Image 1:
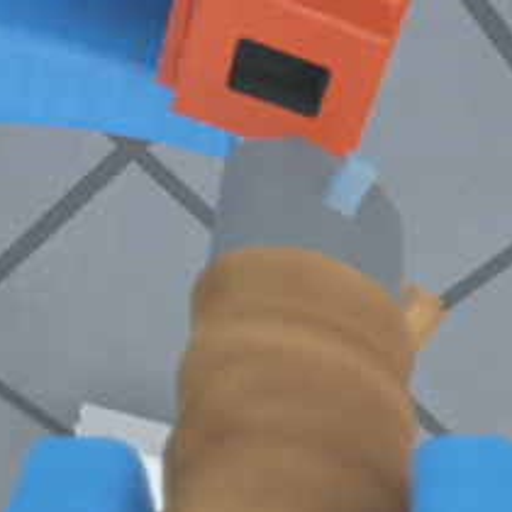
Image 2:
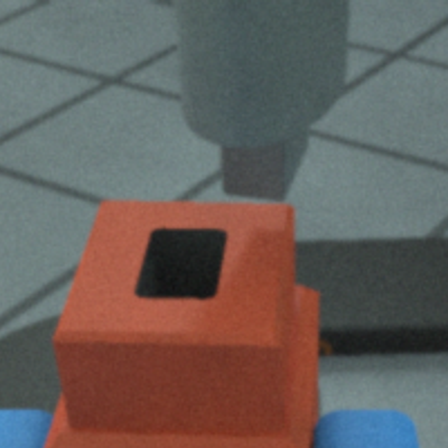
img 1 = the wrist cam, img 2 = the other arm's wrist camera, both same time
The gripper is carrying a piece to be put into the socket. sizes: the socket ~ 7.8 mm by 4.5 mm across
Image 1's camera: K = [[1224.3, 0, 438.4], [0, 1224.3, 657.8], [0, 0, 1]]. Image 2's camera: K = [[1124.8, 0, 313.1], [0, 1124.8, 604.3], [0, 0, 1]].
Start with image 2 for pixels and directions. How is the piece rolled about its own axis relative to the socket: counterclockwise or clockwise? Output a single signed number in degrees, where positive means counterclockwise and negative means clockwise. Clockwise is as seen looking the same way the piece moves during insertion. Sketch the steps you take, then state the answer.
Across its leading end, its midline runs from (236, 167) to (297, 174)
Matched to the socket, that would run from (235, 169) to (298, 171)
So it's rolled about 10° clockwise
Answer: -10
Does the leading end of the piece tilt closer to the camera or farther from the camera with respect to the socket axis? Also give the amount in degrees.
farther, 2 degrees
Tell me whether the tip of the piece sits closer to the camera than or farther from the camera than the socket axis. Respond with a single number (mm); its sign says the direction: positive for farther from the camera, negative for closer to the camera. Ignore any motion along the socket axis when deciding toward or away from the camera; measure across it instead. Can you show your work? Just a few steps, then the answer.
Image 2: leading end at (267, 170), socket at (182, 262)
Image 1: leading end at (318, 168), socket at (278, 78)
Let g be the gap along the axis, d the offset away from image 2's camera, and s the offset to the right in image 2
s ≈ 5.1 mm
In image 2 it looks 4.7 mm out along the axis: 0.87 g + 0.48 d - 0.02 s = 4.7
In image 1 it looks 3.8 mm across the axis (right is positive): 0.99 d - 0.1 s = 3.8
Solving: g = 3.1 mm, d = 4.4 mm
Answer: 4.4
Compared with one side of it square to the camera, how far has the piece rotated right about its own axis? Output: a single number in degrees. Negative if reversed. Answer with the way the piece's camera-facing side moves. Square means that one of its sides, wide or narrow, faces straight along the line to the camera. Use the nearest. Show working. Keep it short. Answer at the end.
Across its leading end, its midline runs from (236, 167) to (297, 174)
Square to the camera, that would run from (235, 170) to (298, 170)
So it's rolled about 14° left
Answer: -14
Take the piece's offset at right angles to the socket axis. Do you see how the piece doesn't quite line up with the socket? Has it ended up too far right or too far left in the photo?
It's ended up too far right.
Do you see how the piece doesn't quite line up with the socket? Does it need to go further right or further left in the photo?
It needs to go further left.
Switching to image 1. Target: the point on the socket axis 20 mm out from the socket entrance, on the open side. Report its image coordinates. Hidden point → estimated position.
(269, 215)
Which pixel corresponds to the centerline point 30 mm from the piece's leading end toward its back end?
(299, 403)
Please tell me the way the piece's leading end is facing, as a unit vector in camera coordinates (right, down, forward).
[-0.02, -0.78, 0.62]
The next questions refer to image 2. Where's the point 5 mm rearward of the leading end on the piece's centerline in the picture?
(266, 82)
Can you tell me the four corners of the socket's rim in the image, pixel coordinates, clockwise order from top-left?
(151, 227), (228, 229), (216, 299), (132, 298)
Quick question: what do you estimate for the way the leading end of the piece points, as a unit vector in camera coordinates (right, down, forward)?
[-0.02, 0.67, 0.74]
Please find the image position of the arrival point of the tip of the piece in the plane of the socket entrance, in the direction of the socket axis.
(268, 222)
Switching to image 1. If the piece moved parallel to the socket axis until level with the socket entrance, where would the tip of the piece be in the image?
(319, 148)
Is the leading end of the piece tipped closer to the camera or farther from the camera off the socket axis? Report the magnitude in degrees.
closer, 1 degree
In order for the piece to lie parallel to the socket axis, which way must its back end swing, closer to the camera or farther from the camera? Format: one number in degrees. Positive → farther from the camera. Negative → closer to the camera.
-1
